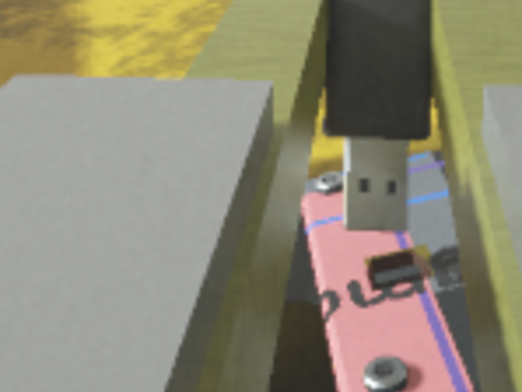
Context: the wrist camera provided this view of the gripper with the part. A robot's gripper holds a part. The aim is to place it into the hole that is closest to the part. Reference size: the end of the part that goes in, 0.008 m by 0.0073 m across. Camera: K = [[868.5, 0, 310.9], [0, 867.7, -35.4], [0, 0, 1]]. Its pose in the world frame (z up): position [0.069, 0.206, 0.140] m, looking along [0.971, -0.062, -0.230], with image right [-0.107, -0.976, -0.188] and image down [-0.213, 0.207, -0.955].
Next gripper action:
Tilt the part's upper end 13 degrees left and 28 degrees toward the camera, pivoting on its bottom. Shift the part 2.2 mm right and 1.9 mm away from the camera. Then slide it straight in.
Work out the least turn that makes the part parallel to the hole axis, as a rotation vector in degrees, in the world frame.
[-16, -26, 0]
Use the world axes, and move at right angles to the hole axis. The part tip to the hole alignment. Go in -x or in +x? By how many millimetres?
+x, 1.7 mm
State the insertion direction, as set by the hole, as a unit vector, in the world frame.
[0.00, 0.00, -1.00]
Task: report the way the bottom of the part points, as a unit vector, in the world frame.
[-0.44, 0.26, -0.86]
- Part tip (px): (372, 230)
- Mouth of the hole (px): (396, 268)
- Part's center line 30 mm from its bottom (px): (378, 8)
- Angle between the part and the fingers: 117 degrees
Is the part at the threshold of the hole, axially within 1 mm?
No
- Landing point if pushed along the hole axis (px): (382, 279)
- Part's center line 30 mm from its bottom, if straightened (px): (331, 17)
